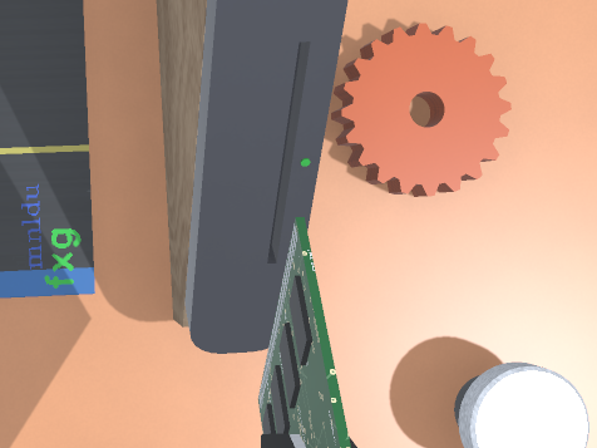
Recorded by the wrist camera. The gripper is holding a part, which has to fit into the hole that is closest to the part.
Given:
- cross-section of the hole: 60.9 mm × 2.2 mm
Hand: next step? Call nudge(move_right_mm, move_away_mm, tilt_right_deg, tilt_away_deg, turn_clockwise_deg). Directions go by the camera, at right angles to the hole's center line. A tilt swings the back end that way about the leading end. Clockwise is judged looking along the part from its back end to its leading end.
nudge(10.2, -10.8, 4, -5, 0)

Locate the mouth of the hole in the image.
[286, 162]

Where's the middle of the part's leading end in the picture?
[278, 316]

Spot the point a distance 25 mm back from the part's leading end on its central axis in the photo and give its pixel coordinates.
[297, 428]

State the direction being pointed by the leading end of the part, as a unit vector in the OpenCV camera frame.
[-0.03, -0.74, 0.67]

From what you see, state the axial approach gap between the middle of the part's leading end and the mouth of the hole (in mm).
30.9 mm

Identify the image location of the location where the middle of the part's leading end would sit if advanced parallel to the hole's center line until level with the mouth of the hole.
[250, 210]

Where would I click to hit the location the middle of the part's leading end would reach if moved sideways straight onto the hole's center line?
[319, 267]
